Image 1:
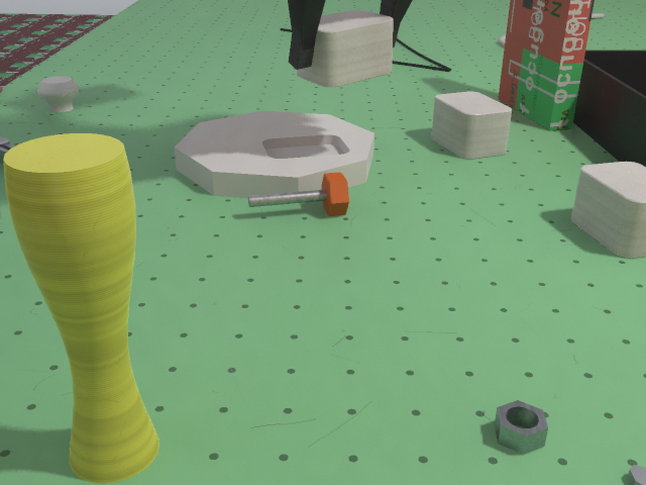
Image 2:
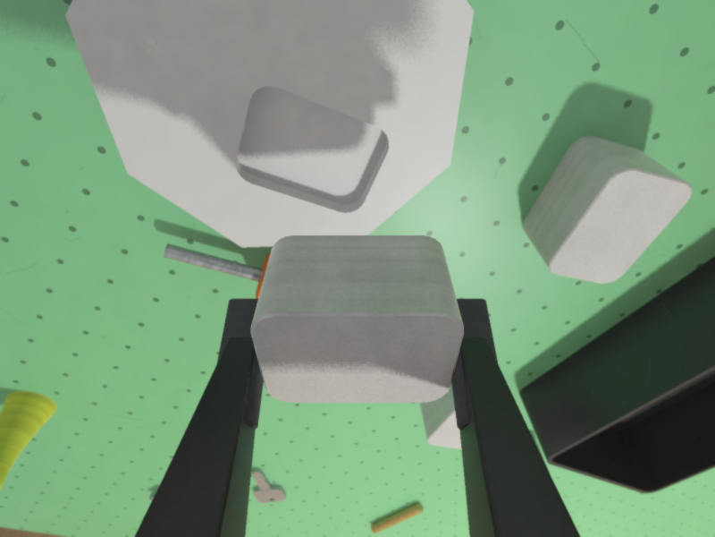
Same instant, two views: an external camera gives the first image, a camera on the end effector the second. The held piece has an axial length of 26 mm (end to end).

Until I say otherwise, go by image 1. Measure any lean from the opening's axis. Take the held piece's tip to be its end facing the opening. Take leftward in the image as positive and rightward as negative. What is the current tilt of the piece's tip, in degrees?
-2°
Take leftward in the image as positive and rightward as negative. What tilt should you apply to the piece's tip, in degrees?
2°
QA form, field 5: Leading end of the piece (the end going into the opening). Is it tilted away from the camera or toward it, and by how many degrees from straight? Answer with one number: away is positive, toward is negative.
2°
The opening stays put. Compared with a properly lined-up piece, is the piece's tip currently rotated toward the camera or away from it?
The tip is rotated 2° away from the camera.
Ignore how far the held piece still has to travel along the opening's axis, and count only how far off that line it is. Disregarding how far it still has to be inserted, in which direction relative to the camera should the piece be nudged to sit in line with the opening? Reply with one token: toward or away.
away
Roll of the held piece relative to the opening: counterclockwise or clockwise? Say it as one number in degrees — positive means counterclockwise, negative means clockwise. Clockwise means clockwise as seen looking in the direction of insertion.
+22
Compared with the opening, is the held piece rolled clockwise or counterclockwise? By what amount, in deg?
Counterclockwise, 22°
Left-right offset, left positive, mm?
-19.6 mm
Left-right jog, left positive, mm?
19.6 mm
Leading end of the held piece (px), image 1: [344, 73]
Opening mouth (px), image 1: [305, 146]
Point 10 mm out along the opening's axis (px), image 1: [305, 128]
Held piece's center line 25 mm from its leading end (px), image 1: [343, 21]
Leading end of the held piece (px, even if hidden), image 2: [357, 282]
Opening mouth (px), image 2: [311, 156]
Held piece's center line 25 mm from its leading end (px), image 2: [357, 360]
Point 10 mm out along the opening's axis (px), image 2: [310, 170]
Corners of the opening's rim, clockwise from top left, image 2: [254, 78], [396, 134], [356, 217], [231, 177]
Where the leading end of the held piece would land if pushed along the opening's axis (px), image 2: [350, 203]
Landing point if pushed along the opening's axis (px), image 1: [342, 151]
